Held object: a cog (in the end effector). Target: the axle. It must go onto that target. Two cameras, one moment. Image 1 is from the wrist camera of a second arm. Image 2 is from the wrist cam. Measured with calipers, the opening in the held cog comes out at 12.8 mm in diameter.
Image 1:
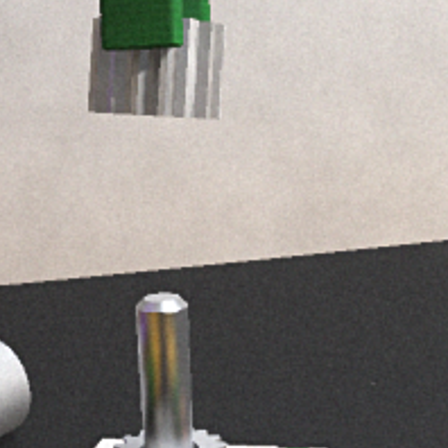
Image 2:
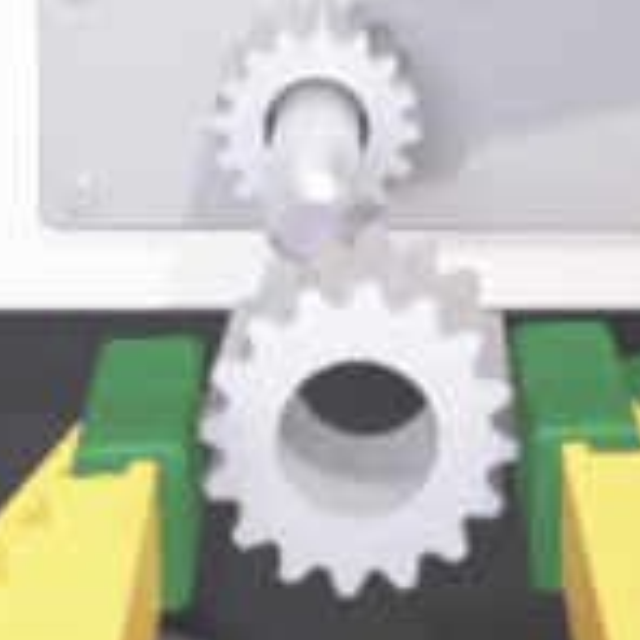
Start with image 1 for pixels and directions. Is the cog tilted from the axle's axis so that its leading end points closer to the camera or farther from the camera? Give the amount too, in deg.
1.7° closer
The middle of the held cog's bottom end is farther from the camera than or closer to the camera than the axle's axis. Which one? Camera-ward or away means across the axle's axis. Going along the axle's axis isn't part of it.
Closer
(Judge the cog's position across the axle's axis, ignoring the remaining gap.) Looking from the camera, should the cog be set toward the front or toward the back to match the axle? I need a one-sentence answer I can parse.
It should be set toward the back.
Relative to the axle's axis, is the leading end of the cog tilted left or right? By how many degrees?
6.0° left
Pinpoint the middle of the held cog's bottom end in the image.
(154, 115)
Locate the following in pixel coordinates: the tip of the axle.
(161, 297)
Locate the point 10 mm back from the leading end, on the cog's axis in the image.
(157, 61)
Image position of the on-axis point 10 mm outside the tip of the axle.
(158, 248)
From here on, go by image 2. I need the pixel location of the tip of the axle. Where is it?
(312, 229)
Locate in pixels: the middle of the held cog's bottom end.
(366, 364)
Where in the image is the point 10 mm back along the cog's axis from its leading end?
(361, 405)
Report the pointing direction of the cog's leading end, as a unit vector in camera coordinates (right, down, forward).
[-0.02, -0.07, 1.00]
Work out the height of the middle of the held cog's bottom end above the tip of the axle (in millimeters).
36.3
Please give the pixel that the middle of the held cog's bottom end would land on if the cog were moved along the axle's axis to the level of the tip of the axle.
(361, 213)
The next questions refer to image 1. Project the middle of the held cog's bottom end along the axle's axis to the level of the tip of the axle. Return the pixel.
(163, 304)
